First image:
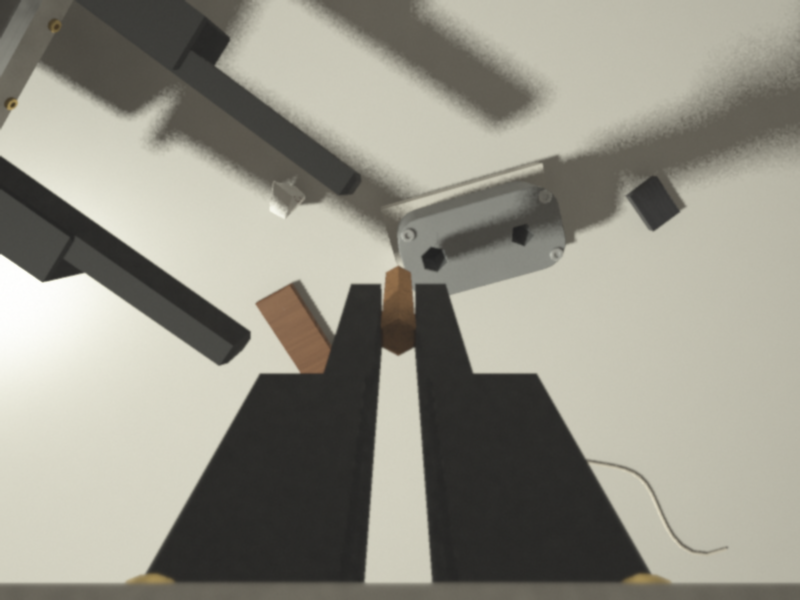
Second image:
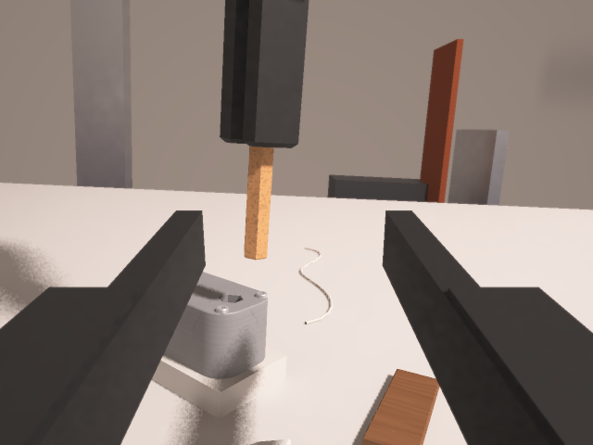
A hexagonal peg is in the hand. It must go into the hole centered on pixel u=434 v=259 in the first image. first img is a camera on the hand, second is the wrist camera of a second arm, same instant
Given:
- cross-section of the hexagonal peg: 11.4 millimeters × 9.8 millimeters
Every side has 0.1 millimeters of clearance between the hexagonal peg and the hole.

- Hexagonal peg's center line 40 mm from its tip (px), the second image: (260, 164)

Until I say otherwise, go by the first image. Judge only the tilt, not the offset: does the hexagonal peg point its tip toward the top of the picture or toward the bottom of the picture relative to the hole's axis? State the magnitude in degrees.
Up, 1°
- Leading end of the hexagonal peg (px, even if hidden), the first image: (398, 278)
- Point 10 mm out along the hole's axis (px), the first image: (436, 264)
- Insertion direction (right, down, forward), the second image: [-0.05, 0.98, 0.19]
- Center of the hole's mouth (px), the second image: (231, 298)
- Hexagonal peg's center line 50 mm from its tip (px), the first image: (398, 322)
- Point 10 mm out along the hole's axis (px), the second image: (231, 277)
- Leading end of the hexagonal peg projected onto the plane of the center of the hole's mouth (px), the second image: (253, 308)

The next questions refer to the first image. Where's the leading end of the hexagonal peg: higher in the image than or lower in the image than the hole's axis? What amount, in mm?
Lower, 2.3 mm
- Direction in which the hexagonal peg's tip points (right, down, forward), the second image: [-0.07, 0.98, 0.20]

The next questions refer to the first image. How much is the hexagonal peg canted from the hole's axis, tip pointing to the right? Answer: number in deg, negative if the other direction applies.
1

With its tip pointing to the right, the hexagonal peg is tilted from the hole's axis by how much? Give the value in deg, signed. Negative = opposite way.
1
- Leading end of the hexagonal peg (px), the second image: (255, 256)

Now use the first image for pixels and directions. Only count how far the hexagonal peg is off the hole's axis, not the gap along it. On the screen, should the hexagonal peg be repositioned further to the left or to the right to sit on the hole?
It should be repositioned further to the right.
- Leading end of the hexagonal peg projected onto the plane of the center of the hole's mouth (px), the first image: (397, 264)

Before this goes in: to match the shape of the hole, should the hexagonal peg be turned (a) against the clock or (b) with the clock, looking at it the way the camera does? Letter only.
a
